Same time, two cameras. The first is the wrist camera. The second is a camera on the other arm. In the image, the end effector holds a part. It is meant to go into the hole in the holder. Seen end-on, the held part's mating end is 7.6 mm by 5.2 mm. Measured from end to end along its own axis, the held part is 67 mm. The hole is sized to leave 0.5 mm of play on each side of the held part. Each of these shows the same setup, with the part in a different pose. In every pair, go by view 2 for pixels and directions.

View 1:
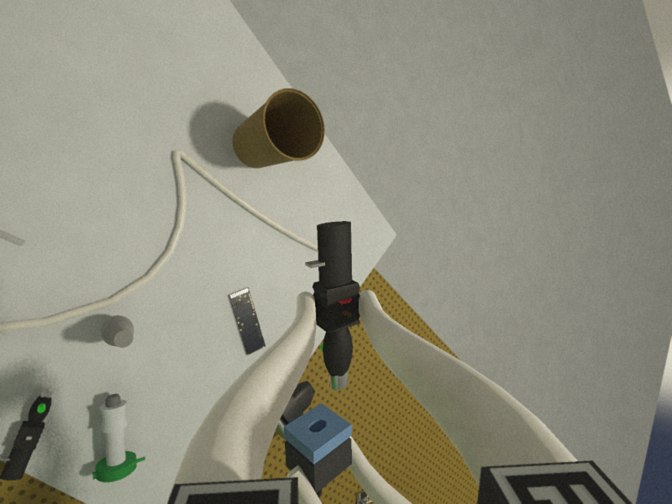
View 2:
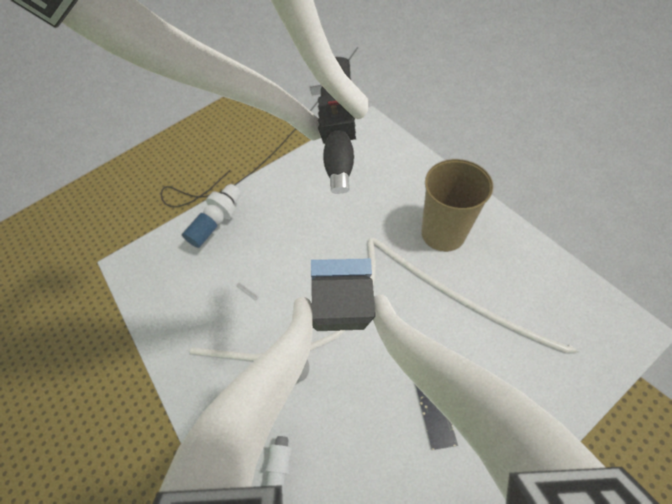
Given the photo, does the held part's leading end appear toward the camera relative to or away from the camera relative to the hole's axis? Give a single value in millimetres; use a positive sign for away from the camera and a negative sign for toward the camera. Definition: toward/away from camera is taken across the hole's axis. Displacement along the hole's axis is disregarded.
-13.4

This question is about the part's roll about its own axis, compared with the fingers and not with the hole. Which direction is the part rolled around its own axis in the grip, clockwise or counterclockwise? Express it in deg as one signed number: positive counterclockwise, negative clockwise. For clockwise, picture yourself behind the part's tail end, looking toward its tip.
+27

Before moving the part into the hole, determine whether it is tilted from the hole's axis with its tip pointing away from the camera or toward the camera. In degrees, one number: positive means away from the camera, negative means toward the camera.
-2

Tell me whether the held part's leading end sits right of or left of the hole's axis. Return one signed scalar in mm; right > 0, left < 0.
+1.8

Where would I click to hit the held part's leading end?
(339, 190)

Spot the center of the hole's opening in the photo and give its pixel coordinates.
(339, 267)

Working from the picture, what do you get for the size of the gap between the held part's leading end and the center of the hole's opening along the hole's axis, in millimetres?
27.3 mm

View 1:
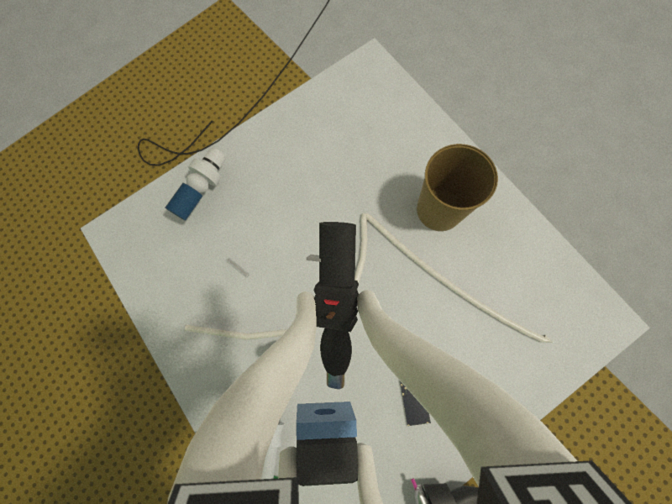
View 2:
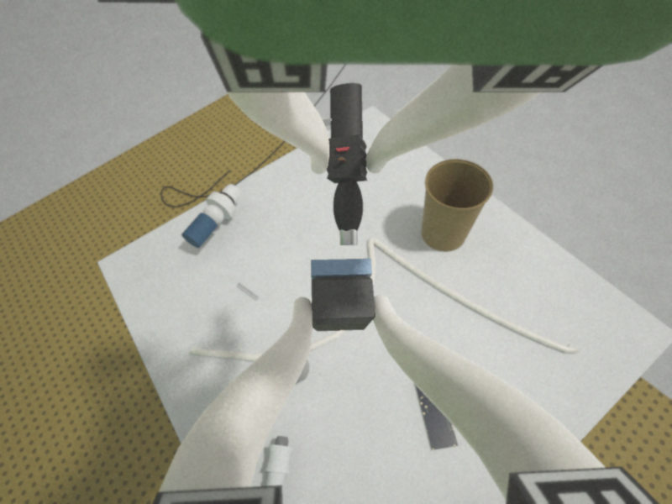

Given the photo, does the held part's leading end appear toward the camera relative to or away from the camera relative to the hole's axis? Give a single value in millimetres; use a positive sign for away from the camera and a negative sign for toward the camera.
+2.0

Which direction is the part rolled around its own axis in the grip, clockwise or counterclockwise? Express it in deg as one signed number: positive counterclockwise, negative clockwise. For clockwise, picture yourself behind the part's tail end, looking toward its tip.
-22

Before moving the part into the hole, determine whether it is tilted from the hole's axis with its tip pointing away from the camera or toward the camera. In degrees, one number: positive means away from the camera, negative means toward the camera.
+17

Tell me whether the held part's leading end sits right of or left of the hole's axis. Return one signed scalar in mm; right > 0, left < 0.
+4.4

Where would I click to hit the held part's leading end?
(348, 245)

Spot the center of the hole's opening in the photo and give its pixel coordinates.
(339, 267)

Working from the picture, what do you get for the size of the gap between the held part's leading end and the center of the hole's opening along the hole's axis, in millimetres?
9.8 mm

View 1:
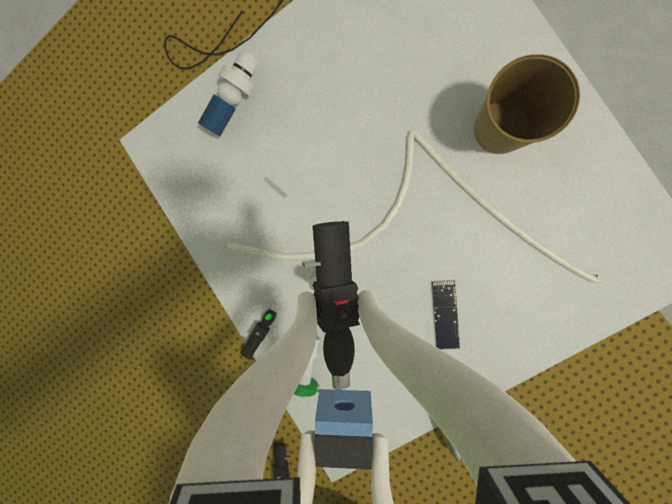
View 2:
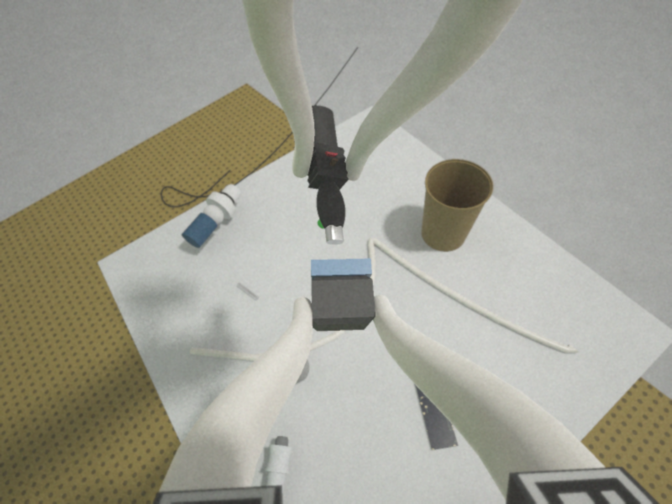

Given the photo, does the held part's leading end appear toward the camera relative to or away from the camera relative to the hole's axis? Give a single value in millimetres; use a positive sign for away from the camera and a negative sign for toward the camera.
-1.4

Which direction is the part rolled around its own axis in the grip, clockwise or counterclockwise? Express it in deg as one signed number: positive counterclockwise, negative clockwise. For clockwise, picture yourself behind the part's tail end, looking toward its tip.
+15

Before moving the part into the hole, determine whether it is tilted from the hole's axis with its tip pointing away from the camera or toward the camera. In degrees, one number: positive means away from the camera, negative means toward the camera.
-1

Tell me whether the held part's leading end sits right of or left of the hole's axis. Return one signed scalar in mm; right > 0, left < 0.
-1.2

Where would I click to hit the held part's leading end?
(335, 242)

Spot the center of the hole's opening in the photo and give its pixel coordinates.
(339, 267)

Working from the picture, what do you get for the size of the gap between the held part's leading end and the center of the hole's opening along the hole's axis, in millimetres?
10.2 mm

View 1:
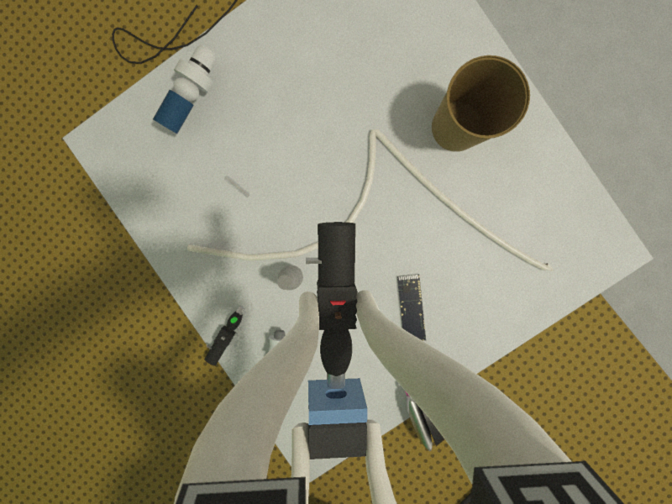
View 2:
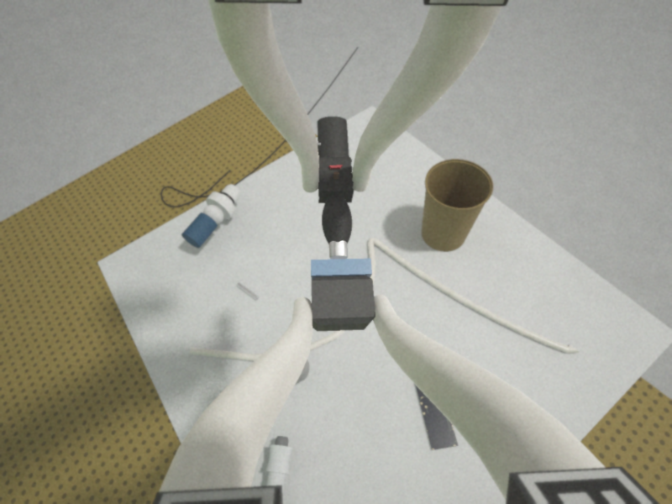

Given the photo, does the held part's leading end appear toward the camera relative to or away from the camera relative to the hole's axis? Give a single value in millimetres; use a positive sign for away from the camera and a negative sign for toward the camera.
0.0

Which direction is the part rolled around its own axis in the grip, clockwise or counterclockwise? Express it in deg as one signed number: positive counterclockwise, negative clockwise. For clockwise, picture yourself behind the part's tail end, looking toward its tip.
0

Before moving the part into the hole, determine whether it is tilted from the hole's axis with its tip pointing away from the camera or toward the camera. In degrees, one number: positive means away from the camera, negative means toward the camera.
0

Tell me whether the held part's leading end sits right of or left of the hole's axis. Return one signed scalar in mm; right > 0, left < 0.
0.0

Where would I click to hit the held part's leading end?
(338, 257)

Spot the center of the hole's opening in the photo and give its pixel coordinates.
(339, 267)

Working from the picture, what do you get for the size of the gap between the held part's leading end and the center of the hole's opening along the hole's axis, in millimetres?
3.9 mm

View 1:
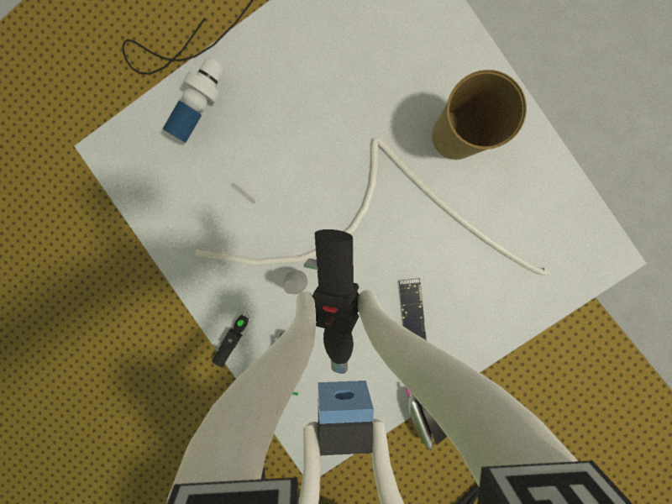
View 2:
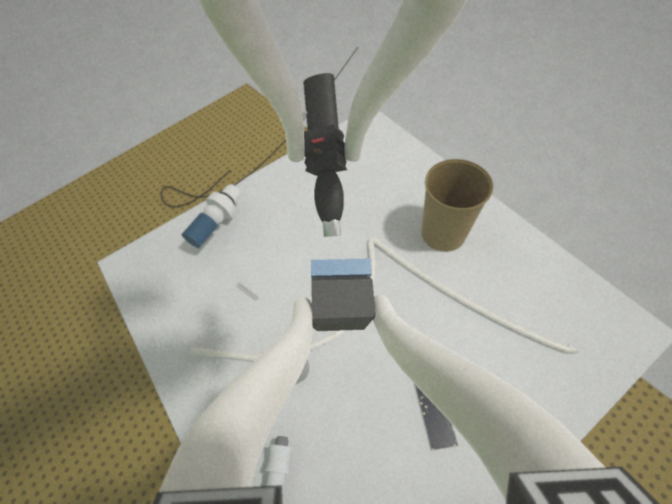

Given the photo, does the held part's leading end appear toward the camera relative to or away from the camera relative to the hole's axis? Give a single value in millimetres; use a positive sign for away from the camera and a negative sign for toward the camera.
-0.3

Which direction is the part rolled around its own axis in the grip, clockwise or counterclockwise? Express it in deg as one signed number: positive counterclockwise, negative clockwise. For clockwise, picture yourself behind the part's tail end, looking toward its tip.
-26

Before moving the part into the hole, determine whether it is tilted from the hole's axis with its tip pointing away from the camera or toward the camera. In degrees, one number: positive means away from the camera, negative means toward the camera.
+17

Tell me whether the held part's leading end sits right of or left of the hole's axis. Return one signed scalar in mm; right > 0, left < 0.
-2.2

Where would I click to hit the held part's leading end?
(332, 236)

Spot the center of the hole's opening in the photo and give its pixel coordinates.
(339, 267)

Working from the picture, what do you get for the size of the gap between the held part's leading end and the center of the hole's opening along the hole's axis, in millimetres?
13.3 mm

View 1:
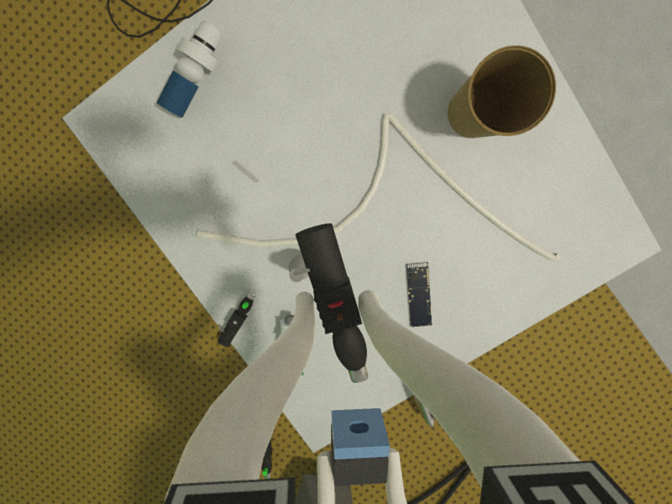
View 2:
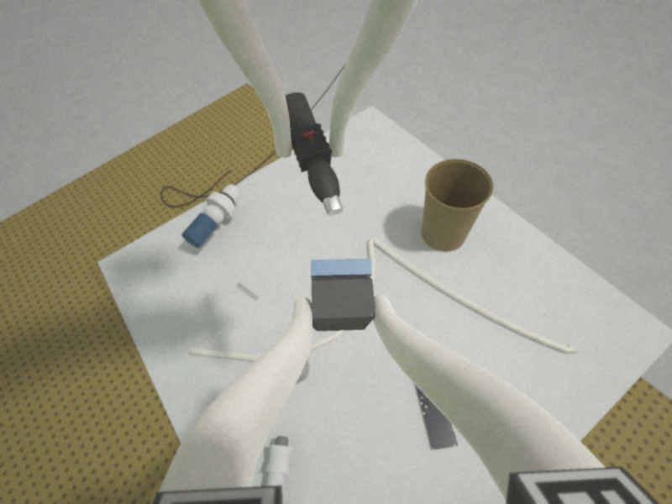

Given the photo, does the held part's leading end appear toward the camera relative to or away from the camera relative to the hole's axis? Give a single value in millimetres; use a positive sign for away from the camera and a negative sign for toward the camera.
+1.5

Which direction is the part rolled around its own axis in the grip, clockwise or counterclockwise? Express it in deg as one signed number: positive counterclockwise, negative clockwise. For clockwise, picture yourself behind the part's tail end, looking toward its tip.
-1

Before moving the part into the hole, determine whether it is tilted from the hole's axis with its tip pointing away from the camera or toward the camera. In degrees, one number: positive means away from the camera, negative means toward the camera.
-3

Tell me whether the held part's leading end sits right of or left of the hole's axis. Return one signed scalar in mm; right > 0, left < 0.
-0.4

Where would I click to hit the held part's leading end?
(335, 211)

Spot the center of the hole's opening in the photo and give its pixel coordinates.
(339, 267)

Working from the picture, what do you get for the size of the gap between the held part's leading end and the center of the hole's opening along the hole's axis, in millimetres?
25.2 mm
